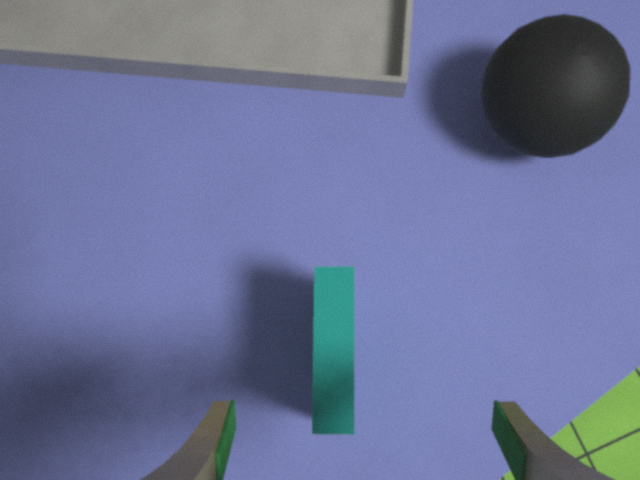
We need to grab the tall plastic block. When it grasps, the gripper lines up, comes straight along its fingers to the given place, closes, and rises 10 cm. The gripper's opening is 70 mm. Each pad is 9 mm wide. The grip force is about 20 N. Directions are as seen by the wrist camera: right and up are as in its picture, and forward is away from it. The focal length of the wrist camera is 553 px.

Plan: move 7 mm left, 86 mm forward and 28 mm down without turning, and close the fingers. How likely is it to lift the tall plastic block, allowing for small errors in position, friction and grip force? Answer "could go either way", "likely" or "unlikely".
likely

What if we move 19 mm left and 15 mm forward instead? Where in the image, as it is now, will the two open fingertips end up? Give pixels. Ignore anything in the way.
(179, 397) and (411, 398)

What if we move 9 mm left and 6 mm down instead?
(201, 435) and (457, 435)
